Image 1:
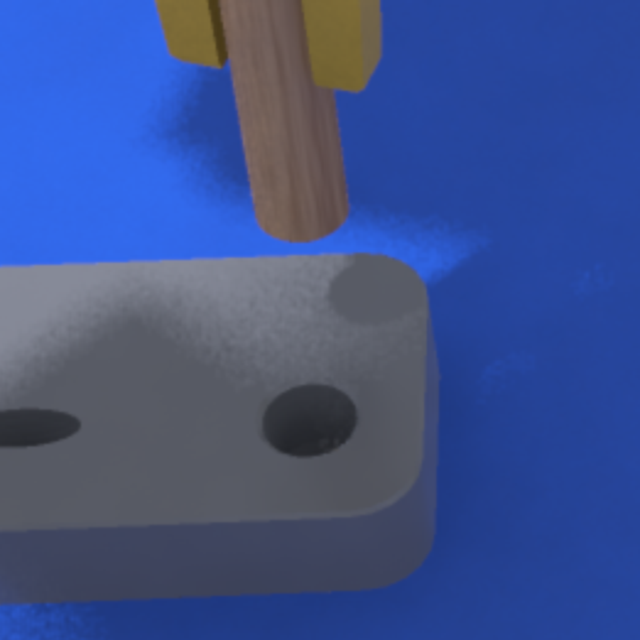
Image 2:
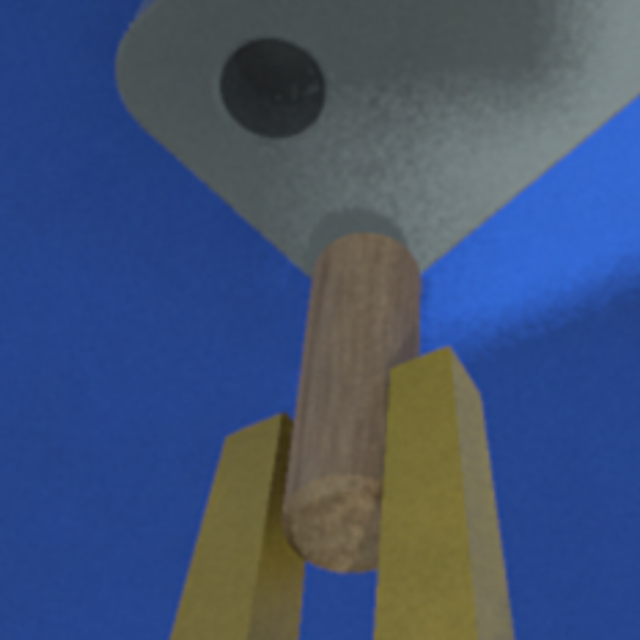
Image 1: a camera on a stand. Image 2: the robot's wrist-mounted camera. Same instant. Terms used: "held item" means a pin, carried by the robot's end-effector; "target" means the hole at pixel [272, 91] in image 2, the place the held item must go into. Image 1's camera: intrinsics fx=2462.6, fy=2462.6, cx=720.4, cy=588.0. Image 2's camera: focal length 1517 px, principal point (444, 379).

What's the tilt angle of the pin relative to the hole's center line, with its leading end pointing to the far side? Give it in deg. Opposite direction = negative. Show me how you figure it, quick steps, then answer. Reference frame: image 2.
Leading end at (367, 273)
30 mm back along its center line: (352, 477)
If it were straight, that would be at (341, 457)
The difference has a component of 18.4 px to the far side
At about 10.06 px/mm, that's 18.4 / 10.06 = 1.8 mm
Its back end leans asin(1.8 / 30) = 3° that way, so its leading end points to the near side
=> -3

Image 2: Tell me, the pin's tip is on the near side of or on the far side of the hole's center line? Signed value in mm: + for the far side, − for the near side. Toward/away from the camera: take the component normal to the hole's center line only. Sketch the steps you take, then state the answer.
Image 2: leading end at (367, 273), hole at (272, 91)
Image 1: leading end at (303, 217), hole at (308, 416)
Let g be the gap along the axis, d the offset away from image 2's camera, and s the offset to the right in image 2
s ≈ 12.9 mm
In image 2 it looks 13.5 mm out along the axis: 0.4 g + 0.91 d - 0.09 s = 13.5
In image 1 it looks 21.8 mm out along the axis: 0.65 g + 0.27 d + 0.71 s = 21.8
Solving: g = 15.6 mm, d = 9.3 mm
=> 9.3

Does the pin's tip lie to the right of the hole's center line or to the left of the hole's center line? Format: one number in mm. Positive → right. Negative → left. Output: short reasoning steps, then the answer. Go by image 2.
Leading end at (367, 273), hole at (272, 91)
Gap along the axis ≈ 15.5 mm
Pushed straight in, it lands at (377, 201)
Its miss has a component of 126.0 px right
Scale that way ≈ 9.8 px/mm
Offset = 126.0 / 9.8 = 12.9 mm
=> 12.9

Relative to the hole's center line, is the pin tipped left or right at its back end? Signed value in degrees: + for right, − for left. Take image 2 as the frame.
2
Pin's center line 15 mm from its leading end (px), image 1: (287, 110)
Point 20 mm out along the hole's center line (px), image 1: (281, 295)
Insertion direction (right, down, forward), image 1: [0.01, 0.58, 0.81]
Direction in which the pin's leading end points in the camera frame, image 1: [-0.02, 0.64, 0.77]
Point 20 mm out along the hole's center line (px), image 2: (245, 178)
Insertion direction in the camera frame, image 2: [0.02, -0.55, 0.84]
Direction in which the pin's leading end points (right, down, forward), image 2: [0.00, -0.60, 0.80]
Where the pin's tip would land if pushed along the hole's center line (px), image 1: (322, 311)
